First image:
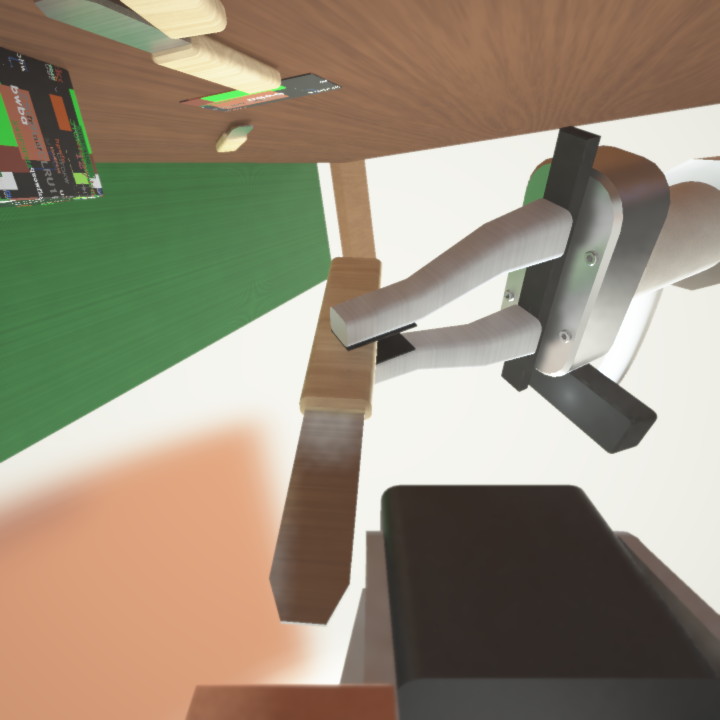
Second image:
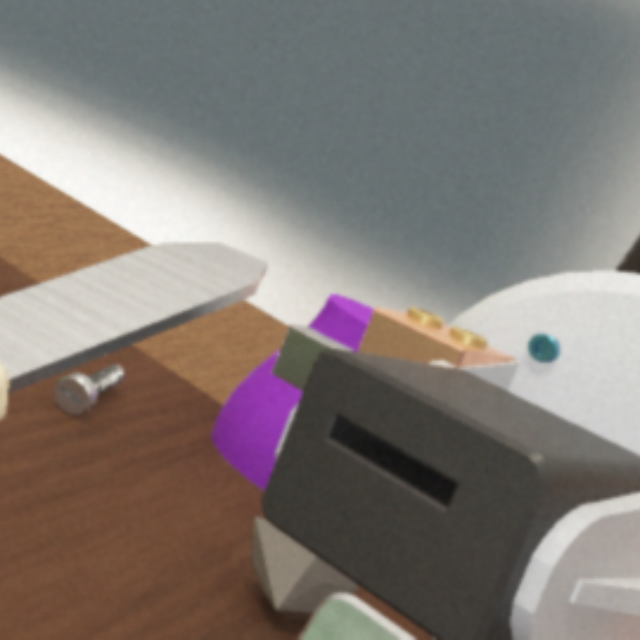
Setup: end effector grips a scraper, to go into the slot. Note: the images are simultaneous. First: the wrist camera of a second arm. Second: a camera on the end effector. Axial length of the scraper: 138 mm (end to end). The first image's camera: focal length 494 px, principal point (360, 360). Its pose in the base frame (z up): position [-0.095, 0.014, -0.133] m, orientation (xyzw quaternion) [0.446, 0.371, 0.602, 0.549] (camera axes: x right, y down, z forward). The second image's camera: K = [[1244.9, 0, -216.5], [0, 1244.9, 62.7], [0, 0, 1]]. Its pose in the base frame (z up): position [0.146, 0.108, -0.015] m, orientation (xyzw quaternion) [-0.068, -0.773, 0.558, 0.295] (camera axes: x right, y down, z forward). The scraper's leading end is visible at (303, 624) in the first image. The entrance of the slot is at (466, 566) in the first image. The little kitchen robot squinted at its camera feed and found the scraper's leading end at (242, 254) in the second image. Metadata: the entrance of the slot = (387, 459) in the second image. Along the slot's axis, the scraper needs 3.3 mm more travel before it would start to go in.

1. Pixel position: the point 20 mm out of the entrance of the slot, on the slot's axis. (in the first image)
(447, 498)
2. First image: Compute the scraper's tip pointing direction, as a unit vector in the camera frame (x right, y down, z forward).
[-0.07, 0.66, -0.75]
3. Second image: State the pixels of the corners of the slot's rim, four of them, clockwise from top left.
(335, 415), (454, 483), (445, 507), (326, 437)
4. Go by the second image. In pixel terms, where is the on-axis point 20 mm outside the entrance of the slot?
(299, 452)
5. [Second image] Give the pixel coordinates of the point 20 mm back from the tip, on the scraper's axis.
(153, 287)
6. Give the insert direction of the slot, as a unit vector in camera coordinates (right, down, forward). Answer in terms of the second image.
[0.82, 0.22, 0.53]
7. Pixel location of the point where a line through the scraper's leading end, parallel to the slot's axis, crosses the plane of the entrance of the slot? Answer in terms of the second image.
(256, 257)
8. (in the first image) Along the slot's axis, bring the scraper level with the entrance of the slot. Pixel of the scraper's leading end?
(301, 638)
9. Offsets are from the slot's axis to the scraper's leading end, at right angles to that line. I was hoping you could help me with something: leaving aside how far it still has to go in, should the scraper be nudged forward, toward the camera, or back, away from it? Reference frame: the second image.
forward
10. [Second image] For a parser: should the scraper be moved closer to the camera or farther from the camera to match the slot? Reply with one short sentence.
It should be moved closer to the camera.
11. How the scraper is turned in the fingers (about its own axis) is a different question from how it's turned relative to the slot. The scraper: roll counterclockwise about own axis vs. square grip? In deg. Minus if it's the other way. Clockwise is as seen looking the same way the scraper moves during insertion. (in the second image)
+1.0
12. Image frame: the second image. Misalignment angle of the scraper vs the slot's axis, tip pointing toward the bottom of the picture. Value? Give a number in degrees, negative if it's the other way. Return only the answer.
-21.6
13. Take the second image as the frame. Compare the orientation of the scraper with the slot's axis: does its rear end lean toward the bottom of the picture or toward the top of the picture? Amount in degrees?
21.6° down
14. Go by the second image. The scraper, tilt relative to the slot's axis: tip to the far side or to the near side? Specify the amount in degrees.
2.6° to the near side
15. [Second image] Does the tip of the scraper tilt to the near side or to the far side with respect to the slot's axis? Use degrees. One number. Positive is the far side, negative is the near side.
-2.6
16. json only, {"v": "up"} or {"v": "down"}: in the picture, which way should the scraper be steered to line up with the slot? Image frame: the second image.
{"v": "down"}
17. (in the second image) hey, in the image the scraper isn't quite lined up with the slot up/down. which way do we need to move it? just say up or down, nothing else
down
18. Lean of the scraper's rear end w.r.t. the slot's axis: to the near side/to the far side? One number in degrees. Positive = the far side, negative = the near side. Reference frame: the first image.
-21.2
